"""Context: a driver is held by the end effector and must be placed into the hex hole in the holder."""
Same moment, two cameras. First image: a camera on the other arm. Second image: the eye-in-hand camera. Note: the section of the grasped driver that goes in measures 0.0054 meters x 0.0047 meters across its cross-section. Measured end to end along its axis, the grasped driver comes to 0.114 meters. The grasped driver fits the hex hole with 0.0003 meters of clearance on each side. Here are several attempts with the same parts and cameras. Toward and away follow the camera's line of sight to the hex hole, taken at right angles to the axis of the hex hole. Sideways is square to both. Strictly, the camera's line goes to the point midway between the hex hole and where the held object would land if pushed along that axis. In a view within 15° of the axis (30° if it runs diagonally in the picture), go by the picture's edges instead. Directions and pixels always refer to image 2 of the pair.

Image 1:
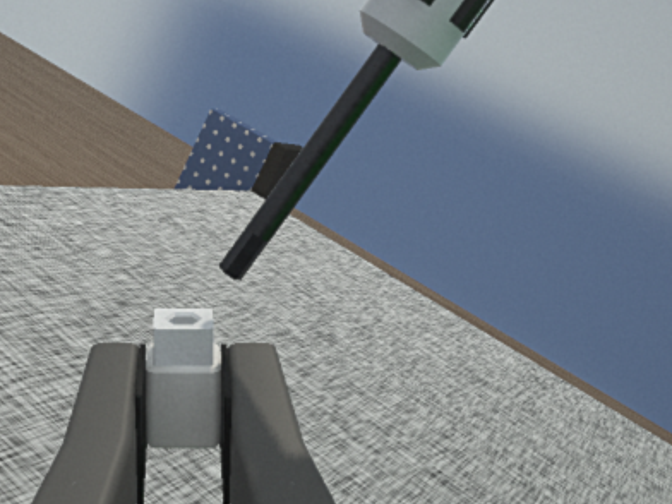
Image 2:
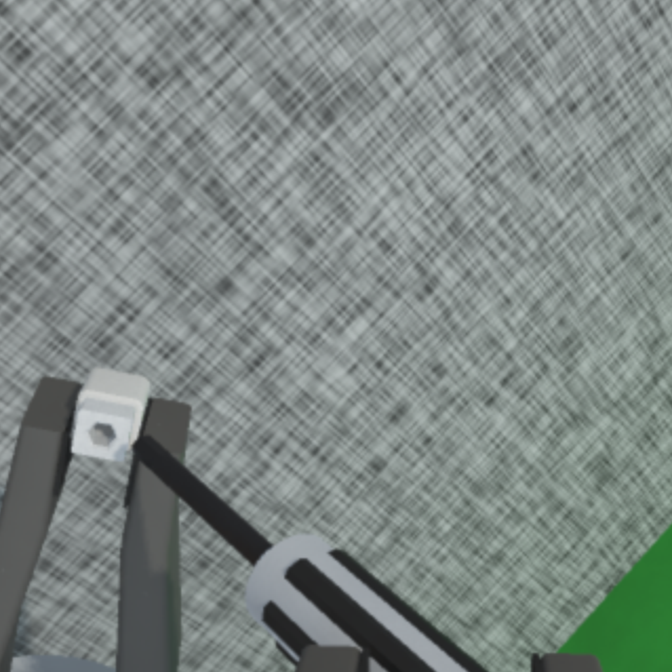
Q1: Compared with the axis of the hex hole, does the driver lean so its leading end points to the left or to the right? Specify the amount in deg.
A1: 34° left
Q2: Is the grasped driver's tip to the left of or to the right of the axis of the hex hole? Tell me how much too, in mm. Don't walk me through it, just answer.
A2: 9 mm right
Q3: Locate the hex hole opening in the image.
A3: (101, 435)
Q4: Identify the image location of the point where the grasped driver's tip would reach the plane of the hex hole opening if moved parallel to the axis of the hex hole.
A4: (145, 430)
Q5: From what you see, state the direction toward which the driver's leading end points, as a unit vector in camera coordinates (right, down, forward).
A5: [-0.65, -0.37, 0.66]

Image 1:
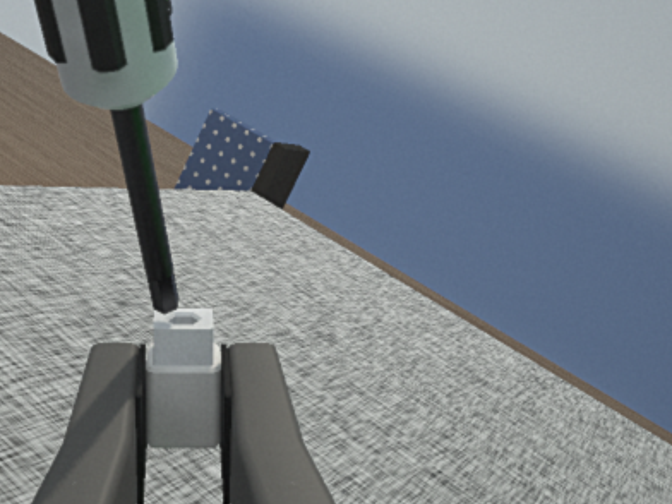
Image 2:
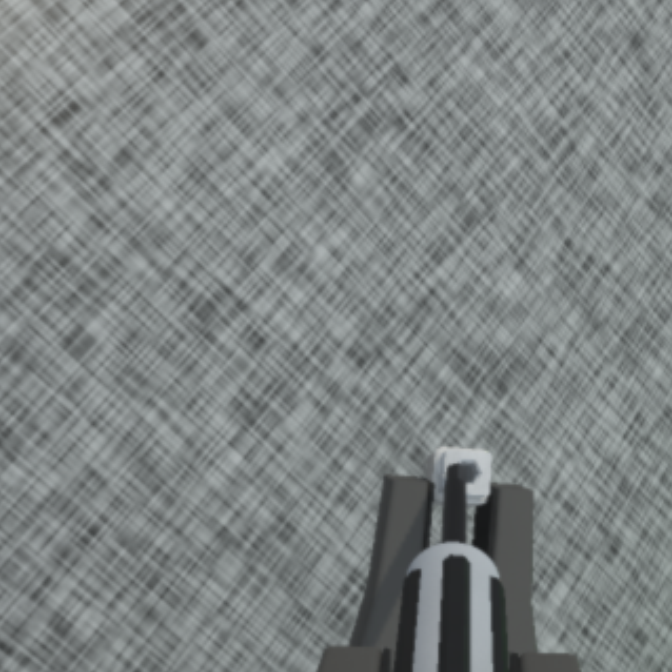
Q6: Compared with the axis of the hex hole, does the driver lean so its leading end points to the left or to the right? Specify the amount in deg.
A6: 9° right
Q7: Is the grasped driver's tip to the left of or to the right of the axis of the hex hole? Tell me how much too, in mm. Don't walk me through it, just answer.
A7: 3 mm left
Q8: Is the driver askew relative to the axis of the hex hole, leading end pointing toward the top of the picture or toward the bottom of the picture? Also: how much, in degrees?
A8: 28° up
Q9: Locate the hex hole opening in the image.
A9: (467, 472)
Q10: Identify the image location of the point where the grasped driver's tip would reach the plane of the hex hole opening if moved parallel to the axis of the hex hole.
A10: (454, 473)
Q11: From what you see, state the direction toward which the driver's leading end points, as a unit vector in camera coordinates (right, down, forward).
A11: [0.02, -0.28, 0.96]
